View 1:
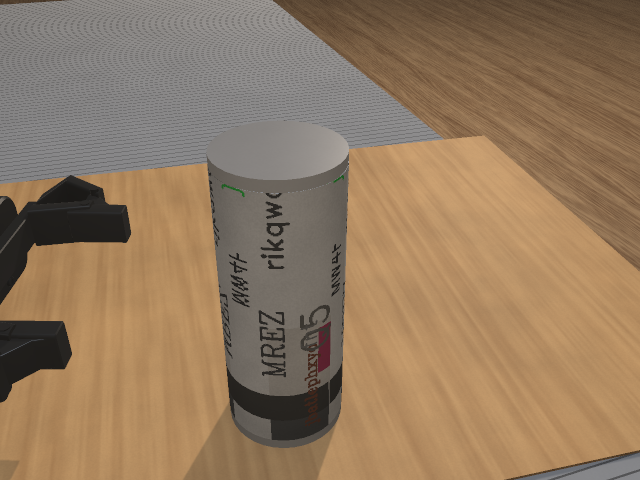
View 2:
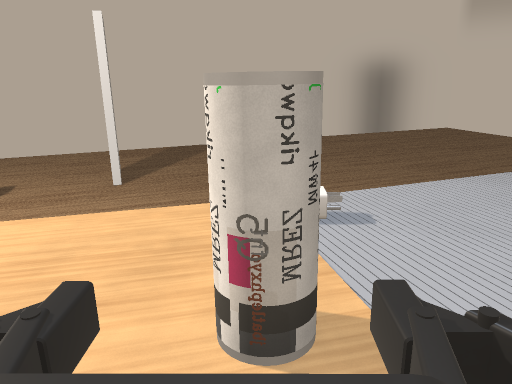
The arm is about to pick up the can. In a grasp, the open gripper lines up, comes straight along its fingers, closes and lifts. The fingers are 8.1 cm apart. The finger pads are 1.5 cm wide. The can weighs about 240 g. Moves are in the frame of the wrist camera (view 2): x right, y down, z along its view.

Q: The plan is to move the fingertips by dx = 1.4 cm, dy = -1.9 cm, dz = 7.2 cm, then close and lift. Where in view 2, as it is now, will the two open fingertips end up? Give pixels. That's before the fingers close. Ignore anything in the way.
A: [186, 223] and [356, 222]

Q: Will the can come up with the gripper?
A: Yes.

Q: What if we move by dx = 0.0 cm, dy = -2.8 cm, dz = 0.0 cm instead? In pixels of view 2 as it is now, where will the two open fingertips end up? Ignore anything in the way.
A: [97, 213] and [370, 211]

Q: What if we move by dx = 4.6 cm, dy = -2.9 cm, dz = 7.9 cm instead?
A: [253, 202] and [418, 201]

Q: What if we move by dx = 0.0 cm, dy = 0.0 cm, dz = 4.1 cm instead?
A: [138, 276] and [340, 275]

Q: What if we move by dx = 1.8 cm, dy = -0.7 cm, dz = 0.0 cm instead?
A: [156, 282] and [430, 280]

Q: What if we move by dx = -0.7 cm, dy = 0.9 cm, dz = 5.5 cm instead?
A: [132, 289] and [318, 288]

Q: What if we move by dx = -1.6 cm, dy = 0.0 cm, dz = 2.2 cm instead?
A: [77, 288] and [306, 287]

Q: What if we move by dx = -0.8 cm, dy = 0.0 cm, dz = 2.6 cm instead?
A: [105, 286] and [329, 285]

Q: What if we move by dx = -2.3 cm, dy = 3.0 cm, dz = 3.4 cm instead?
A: [72, 358] and [283, 358]
